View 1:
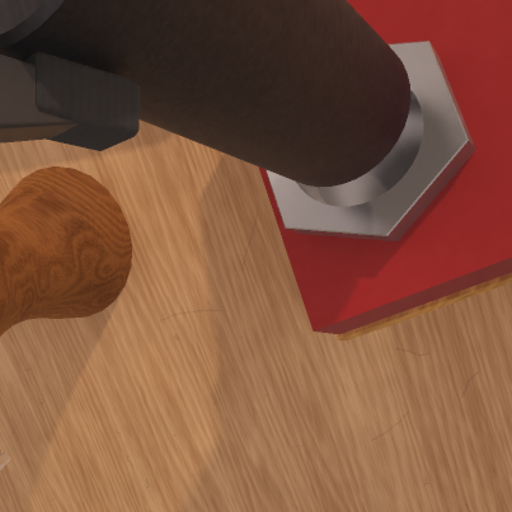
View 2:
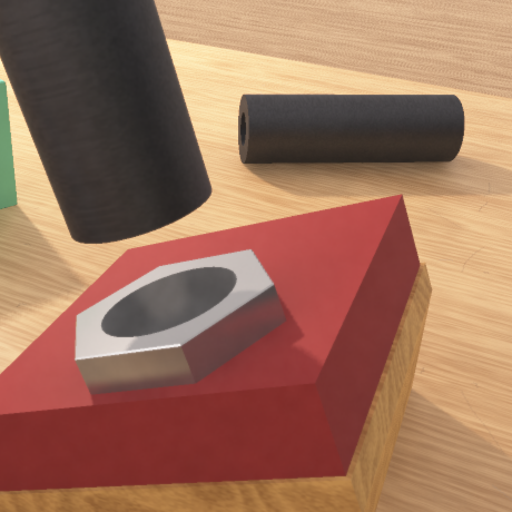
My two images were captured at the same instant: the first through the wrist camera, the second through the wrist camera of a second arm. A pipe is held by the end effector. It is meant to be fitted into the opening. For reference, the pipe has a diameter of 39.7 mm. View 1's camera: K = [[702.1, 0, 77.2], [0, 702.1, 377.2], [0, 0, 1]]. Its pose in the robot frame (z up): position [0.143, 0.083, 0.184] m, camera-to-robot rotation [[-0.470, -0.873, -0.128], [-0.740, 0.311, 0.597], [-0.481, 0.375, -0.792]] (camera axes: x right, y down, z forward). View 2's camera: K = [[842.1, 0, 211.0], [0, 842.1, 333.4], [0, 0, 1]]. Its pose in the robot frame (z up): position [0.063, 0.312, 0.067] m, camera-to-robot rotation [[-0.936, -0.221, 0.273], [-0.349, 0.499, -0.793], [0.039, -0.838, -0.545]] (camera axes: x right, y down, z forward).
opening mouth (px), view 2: (168, 300)
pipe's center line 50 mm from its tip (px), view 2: (74, 20)
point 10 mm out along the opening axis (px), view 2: (155, 268)
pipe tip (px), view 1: (332, 112)
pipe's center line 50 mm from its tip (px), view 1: (253, 60)
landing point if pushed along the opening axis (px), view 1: (361, 137)
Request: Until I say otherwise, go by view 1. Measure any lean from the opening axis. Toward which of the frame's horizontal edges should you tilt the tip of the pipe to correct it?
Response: Toward the bottom edge
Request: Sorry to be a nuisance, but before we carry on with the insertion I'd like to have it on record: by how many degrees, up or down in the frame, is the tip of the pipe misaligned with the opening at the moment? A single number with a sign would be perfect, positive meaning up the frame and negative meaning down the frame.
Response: +3°
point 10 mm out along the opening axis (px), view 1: (341, 131)
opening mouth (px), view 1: (352, 140)
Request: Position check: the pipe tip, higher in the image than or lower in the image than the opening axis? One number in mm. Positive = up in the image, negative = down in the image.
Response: 0.3
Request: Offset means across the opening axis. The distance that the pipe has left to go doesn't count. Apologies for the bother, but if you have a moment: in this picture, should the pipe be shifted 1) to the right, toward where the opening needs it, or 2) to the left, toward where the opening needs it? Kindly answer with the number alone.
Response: 2
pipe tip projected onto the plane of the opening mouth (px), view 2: (174, 295)
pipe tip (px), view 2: (141, 210)
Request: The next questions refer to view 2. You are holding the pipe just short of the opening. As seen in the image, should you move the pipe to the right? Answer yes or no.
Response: No
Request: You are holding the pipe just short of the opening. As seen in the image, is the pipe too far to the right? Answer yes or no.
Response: Yes
